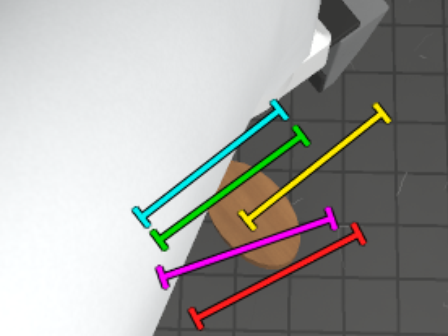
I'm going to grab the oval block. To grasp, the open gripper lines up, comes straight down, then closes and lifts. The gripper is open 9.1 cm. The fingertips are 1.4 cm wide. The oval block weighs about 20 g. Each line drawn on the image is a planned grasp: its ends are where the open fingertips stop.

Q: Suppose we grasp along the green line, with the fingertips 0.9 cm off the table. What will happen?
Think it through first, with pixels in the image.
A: Open fingertips: (159, 240) and (301, 135)
Way in: clear.
The fingers overlap it by 1.0 cm from their tips.
Width at the pads: 3.3 cm
Once gripped, the pads press on it about 15° from head-on.
Weight: about 20 g
Center of mass: (251, 215), 1.8 cm horizontally from the middle of where it's gripped
The pads can hold that.
Answer: It's held firmly, and lifts cleanly.
